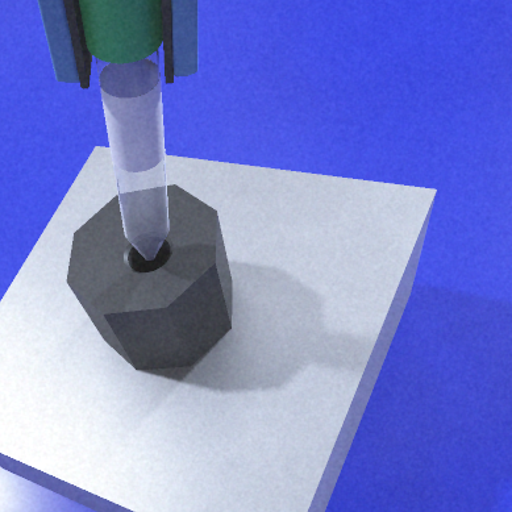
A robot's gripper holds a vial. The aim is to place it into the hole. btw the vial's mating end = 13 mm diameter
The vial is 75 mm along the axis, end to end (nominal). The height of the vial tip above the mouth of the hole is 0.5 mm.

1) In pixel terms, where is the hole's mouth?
[148, 252]

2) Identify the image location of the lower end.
[149, 256]

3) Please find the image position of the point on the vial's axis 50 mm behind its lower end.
[132, 101]

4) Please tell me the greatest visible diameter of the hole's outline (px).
45 px

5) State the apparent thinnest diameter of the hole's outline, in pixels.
33 px

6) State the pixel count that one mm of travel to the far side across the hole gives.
2.4

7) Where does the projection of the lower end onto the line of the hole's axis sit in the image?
[147, 251]

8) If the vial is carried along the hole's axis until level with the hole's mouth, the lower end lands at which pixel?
[150, 257]

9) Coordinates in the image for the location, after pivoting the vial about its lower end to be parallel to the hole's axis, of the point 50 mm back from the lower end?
[89, 107]

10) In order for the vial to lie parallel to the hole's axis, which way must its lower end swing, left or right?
right

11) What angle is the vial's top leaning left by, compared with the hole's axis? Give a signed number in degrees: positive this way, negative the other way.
-10.6

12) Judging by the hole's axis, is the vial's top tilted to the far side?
no

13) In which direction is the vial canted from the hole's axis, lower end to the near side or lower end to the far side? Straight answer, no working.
far side

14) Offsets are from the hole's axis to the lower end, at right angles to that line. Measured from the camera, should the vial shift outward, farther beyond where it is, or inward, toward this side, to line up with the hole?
Outward

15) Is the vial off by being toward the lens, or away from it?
Toward the lens, 2.4 mm.
